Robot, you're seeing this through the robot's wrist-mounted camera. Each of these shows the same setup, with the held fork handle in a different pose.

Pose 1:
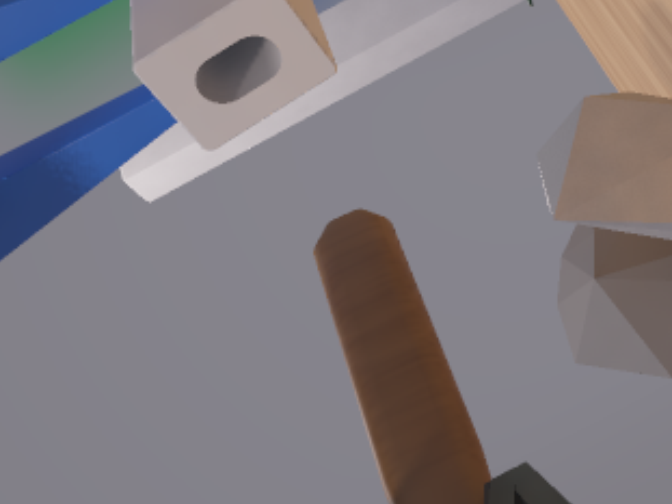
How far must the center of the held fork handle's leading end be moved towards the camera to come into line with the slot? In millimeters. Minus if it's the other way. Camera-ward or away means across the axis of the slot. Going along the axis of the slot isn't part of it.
21
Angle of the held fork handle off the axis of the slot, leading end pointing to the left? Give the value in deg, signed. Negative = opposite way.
1

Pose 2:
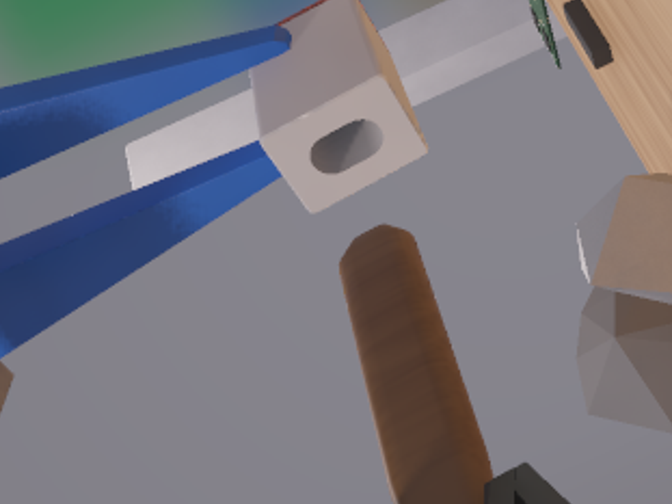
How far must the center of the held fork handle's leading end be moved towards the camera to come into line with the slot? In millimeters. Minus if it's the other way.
0
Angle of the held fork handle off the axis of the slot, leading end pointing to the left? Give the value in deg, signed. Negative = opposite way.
0

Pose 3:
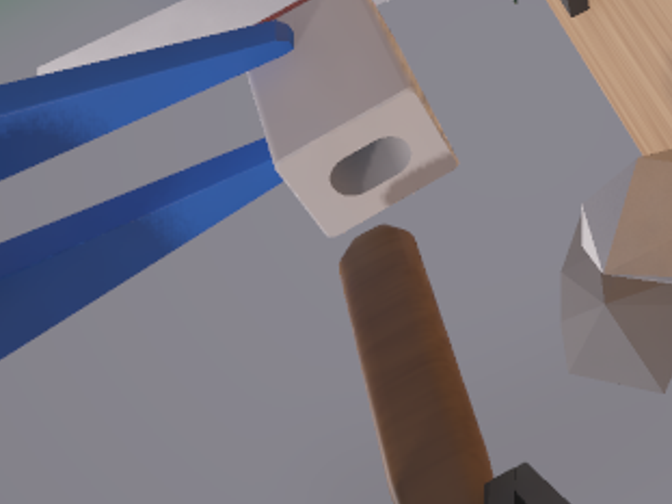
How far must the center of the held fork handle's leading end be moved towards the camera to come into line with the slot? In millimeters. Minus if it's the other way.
7
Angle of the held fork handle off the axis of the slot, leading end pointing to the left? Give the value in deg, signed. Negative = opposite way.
-3

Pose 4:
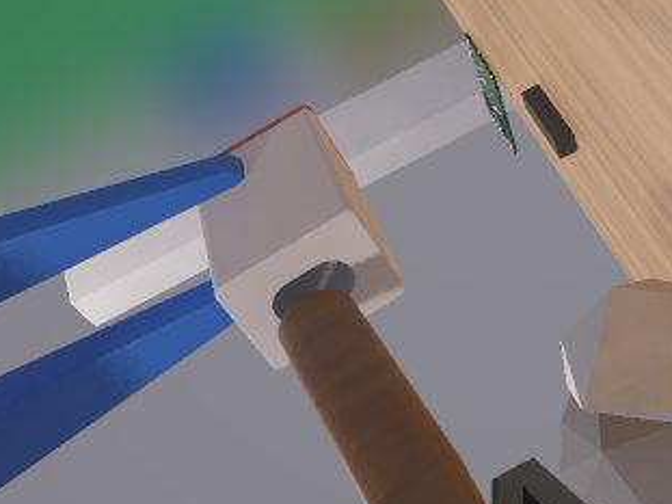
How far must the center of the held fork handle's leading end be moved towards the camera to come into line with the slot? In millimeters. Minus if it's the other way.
2
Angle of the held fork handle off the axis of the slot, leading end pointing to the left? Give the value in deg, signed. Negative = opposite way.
7

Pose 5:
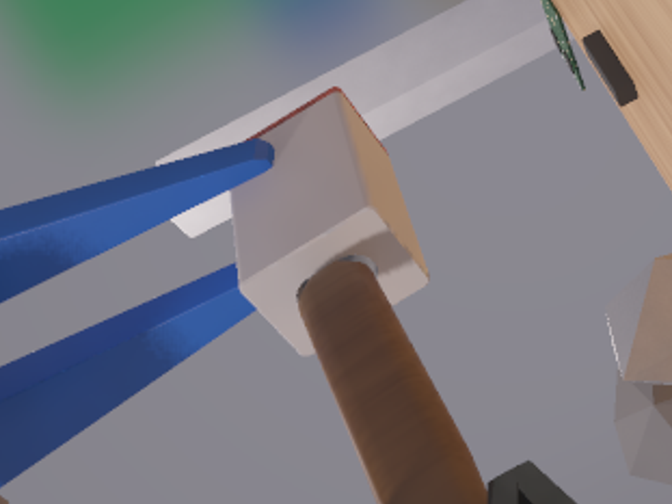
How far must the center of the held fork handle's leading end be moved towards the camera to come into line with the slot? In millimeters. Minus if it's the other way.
-2
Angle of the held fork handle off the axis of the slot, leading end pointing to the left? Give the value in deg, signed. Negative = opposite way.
7

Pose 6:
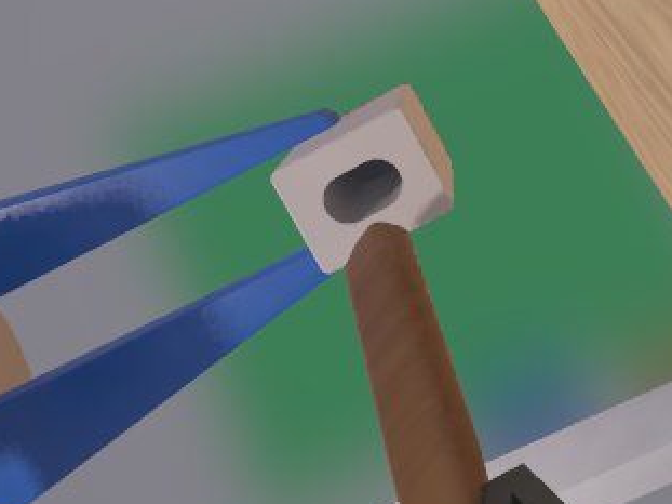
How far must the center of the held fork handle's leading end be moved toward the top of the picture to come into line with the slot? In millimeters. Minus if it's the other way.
5
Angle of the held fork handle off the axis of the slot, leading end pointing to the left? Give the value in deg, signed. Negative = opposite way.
13

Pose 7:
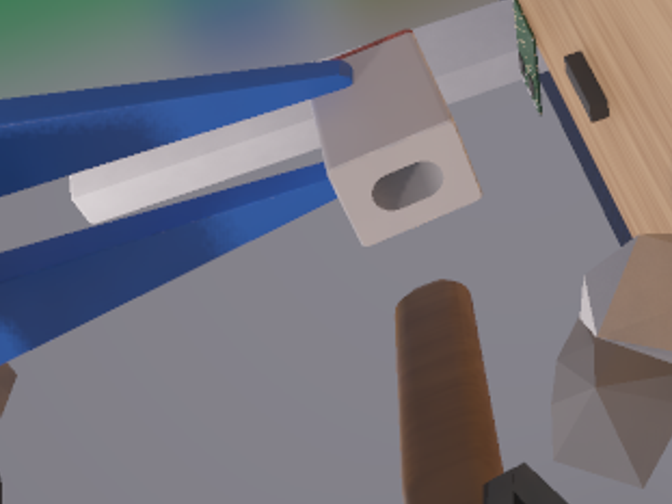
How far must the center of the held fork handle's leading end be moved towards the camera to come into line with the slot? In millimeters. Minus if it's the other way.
1
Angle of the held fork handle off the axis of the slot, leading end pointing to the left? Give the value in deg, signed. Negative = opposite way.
-6

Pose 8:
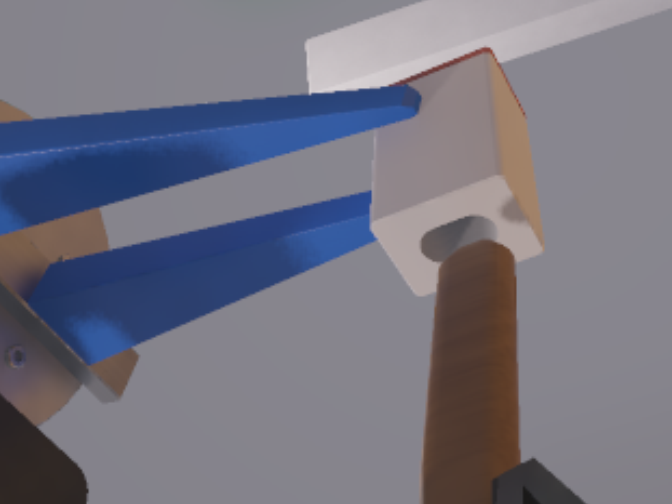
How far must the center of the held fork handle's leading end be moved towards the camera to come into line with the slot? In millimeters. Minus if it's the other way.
-5
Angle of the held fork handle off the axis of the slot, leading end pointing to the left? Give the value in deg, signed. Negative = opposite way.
-3
